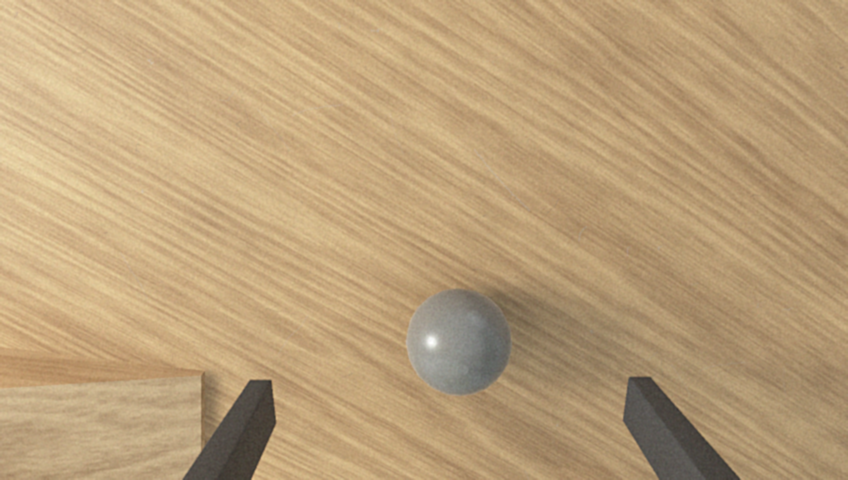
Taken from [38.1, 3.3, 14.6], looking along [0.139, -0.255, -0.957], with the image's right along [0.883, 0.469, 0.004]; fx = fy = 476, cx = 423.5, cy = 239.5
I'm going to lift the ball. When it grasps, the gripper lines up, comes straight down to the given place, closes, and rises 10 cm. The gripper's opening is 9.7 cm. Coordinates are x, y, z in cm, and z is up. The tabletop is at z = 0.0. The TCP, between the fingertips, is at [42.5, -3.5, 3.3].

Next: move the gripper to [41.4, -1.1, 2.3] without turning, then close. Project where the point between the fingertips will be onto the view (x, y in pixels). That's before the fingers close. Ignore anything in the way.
[453, 295]

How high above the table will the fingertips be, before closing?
2.3 cm

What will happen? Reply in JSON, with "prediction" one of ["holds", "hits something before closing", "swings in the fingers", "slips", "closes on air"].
{"prediction": "slips"}

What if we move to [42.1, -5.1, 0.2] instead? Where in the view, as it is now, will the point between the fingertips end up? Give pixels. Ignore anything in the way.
[409, 375]
